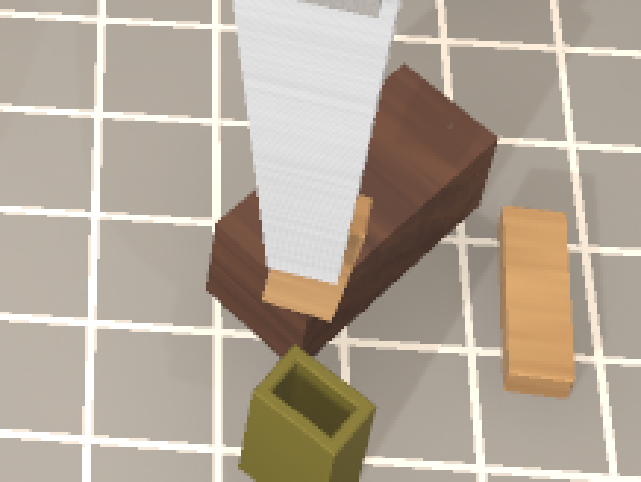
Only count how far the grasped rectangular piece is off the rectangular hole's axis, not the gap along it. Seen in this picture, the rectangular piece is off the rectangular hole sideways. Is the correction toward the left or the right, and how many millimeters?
Toward the right, 6.7 mm

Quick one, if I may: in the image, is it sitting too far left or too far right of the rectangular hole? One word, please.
left

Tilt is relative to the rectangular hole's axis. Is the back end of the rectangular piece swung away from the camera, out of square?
No

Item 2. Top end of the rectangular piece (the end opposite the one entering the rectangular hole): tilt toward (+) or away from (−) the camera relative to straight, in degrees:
8°

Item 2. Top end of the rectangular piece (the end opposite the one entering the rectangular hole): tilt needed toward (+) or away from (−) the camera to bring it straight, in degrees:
-8°

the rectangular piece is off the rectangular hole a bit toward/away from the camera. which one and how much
away, 8.1 mm

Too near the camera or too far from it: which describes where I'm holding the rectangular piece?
Too far from it.

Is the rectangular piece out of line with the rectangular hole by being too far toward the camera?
No

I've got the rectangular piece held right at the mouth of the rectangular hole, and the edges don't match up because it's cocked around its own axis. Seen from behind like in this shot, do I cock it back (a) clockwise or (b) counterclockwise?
a

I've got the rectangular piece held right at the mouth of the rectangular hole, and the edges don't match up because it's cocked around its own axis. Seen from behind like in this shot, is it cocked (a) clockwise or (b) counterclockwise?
b
